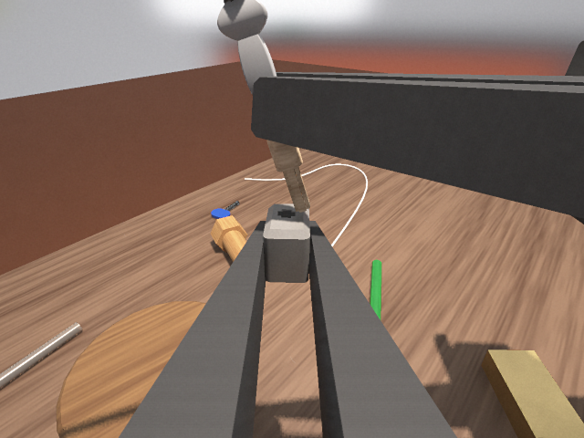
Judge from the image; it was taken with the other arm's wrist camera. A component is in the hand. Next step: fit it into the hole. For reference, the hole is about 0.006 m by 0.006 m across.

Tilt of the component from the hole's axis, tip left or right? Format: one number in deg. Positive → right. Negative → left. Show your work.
Tip at (303, 208)
50 mm back along its center line: (254, 56)
If it were straight, that would be at (306, 47)
The difference has a component of 51.9 px left
At about 3.55 px/mm, that's 51.9 / 3.55 = 14.6 mm
Its tail end leans asin(14.6 / 50) = 17° that way, so its tip points right
So: 17
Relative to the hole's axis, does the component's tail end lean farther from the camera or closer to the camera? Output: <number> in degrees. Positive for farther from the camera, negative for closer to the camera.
1
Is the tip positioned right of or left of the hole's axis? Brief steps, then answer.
Tip at (303, 208), hole at (286, 213)
Gap along the axis ≈ 1.9 mm
Pushed straight in, it lands at (303, 213)
Its miss has a component of 16.5 px right
Scale that way ≈ 2.88 px/mm
Offset = 16.5 / 2.88 = 5.7 mm
So: right
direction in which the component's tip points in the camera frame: [0.29, 0.86, 0.42]
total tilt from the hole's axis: 17°
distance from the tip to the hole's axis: 5.7 mm
